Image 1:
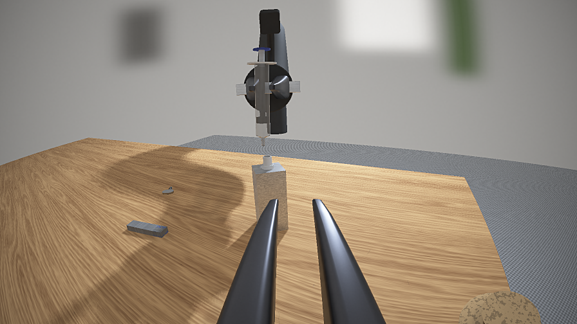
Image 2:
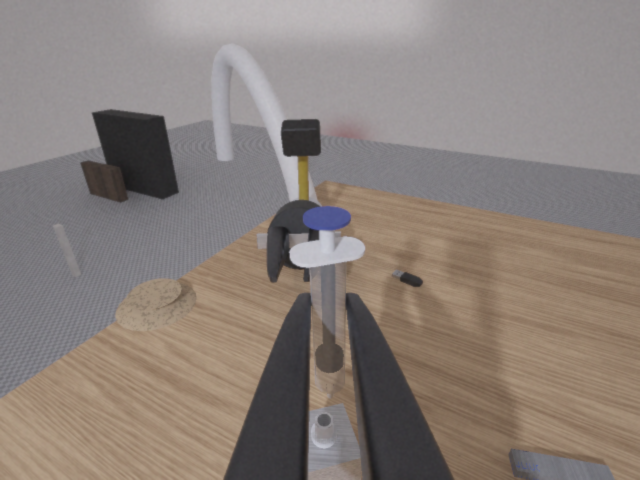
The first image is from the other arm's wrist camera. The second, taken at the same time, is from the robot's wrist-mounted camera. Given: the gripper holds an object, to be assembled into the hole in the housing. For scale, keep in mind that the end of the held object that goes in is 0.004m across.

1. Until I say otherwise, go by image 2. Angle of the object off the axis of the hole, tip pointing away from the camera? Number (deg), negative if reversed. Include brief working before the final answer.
If it were straight, the object would be seen about 37° from end-on
It's seen about 37° from end-on
Its top leans 37 - 37 = 0°
So: 0
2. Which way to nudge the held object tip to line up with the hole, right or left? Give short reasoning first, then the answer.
Tip at (330, 396), hole at (324, 420)
Gap along the axis ≈ 13.3 mm
Pushed straight in, it lands at (329, 412)
Its miss has a component of 5.3 px right
Scale that way ≈ 1.86 px/mm
Offset = 5.3 / 1.86 = 2.8 mm
So: left
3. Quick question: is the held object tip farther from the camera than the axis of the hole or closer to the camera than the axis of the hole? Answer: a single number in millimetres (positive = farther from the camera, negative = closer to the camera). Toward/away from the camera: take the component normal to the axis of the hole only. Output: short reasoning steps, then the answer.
Image 2: tip at (330, 396), hole at (324, 420)
Image 1: tip at (263, 145), hole at (267, 156)
Let g be the gap along the axis, d the offset away from image 2's camera, and s the offset to the right in image 2
s ≈ 2.9 mm
In image 2 it looks 11.3 mm out along the axis: 0.56 g + 0.83 d - 0.01 s = 11.3
In image 1 it looks 11.7 mm out along the axis: 0.96 g - 0.26 d + 0.03 s = 11.7
Solving: g = 13.4 mm, d = 4.6 mm
So: 4.6
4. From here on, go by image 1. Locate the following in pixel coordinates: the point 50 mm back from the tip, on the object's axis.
(262, 99)
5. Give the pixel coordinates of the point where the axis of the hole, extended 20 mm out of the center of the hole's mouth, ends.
(266, 138)
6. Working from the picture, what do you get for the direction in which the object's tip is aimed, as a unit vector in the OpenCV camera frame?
[0.01, 0.96, 0.29]
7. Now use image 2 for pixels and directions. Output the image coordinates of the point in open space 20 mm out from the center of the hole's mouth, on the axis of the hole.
(324, 395)
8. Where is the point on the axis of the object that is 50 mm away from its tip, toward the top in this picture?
(328, 323)
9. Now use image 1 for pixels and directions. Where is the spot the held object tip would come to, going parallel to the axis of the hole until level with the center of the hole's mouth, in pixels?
(264, 157)
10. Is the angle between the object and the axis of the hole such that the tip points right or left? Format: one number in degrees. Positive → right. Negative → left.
-2
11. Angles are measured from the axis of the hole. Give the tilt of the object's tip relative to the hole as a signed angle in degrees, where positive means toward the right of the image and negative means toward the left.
-2°
